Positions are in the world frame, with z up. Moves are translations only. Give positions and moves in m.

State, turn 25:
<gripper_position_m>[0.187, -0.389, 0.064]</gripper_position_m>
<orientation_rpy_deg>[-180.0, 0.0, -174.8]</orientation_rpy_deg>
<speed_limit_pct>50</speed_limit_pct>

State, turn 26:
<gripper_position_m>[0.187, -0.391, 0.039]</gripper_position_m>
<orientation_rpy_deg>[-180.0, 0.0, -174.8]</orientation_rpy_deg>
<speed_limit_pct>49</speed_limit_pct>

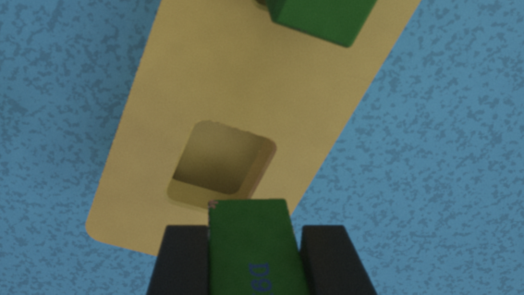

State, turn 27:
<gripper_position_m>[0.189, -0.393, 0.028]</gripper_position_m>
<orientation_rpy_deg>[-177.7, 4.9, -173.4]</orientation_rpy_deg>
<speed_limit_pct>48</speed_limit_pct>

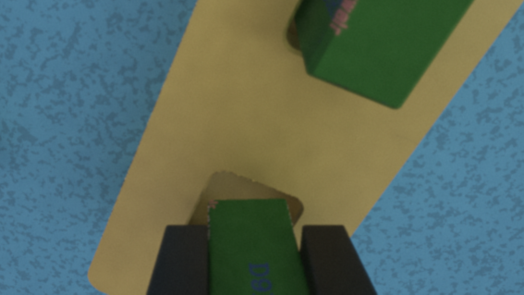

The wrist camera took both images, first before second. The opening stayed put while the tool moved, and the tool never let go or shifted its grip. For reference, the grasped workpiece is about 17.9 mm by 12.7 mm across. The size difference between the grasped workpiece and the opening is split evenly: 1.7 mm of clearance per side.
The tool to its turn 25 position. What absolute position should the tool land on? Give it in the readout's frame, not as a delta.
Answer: [0.187, -0.389, 0.064]

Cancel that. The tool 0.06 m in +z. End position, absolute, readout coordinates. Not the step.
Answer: [0.189, -0.393, 0.088]

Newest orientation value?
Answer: [-177.7, 4.9, -173.4]
